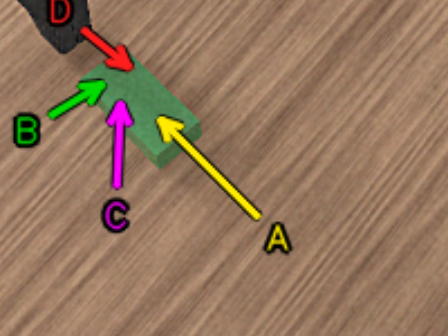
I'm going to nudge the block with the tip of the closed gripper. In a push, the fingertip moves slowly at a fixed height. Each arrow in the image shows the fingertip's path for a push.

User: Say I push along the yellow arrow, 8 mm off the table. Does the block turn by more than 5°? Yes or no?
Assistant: No
